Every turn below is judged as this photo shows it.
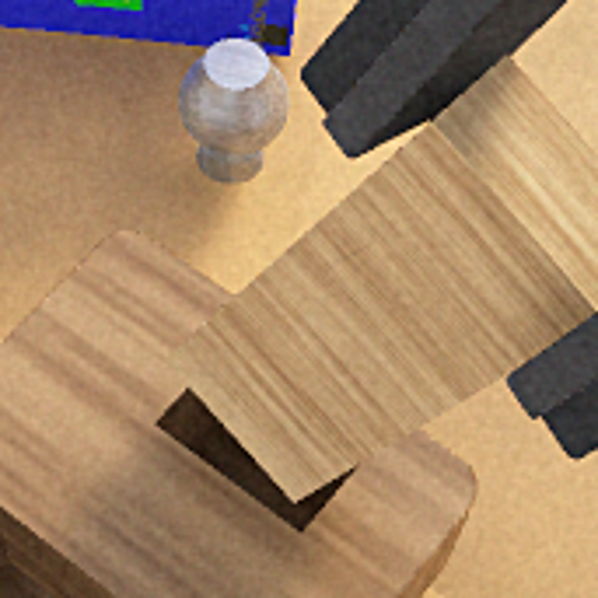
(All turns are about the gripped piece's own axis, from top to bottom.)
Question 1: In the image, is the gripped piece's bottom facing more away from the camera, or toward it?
away
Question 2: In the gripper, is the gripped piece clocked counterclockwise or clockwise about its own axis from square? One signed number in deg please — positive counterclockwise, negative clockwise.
+10.5
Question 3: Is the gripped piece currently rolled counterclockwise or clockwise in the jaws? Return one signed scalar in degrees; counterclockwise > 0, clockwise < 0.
+10.5
